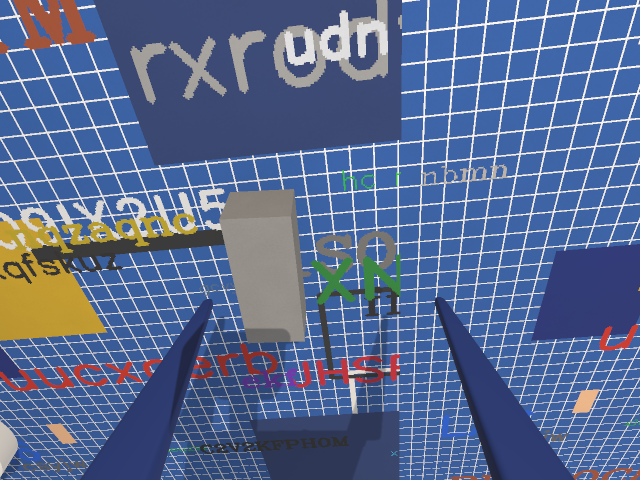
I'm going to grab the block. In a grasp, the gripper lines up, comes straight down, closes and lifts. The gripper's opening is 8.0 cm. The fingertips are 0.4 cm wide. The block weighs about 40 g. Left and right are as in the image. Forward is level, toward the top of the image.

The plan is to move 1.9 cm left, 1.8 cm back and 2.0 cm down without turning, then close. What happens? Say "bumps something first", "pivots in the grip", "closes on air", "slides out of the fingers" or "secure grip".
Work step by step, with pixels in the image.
Open fingertips: (185, 299) and (372, 297)
Their height above the table: 2.8 cm
Way in: clear.
Between the pads: nothing. They close 0.5 cm short of it.
Answer: closes on air
